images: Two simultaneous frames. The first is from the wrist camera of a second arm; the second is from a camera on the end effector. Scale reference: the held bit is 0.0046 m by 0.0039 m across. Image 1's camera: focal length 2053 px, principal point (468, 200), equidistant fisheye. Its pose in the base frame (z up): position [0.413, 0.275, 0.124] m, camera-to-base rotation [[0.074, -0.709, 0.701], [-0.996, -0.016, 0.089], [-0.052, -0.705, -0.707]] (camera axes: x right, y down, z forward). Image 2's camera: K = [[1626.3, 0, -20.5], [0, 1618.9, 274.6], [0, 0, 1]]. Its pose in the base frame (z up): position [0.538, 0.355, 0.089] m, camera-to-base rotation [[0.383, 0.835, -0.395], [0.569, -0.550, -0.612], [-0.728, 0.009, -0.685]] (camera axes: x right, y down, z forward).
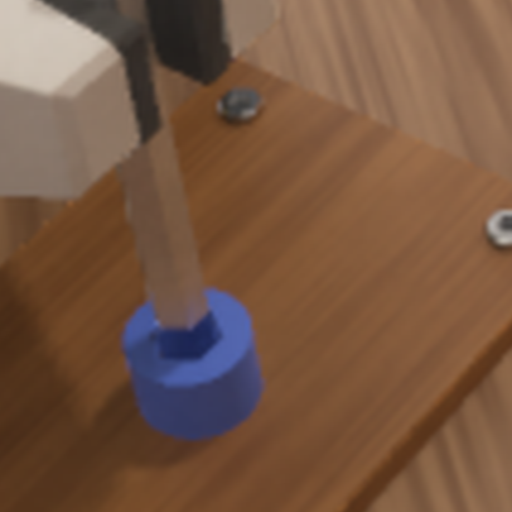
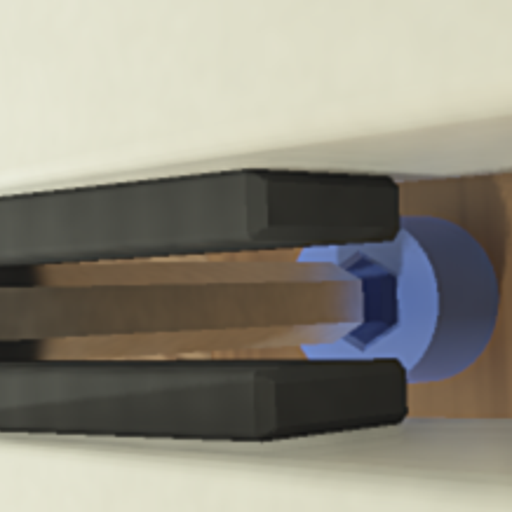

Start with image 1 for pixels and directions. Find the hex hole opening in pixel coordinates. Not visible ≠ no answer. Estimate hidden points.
(187, 335)
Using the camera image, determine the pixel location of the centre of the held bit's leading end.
(180, 311)
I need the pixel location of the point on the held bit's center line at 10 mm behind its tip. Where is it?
(158, 217)
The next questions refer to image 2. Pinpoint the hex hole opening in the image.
(360, 301)
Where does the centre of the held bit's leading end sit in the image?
(335, 302)
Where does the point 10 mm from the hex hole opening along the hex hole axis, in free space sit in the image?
(252, 305)
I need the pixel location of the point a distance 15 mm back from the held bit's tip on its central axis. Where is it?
(158, 308)
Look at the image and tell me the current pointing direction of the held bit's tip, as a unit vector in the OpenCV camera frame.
[0.73, -0.01, 0.69]
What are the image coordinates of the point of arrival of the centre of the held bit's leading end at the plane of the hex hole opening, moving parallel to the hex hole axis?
(362, 301)
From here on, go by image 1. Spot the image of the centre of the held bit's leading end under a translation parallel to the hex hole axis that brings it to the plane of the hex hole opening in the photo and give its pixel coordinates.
(185, 334)
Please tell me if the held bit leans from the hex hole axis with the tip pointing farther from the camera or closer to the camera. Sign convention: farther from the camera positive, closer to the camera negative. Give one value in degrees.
0
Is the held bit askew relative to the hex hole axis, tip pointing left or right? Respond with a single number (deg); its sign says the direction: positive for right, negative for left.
0
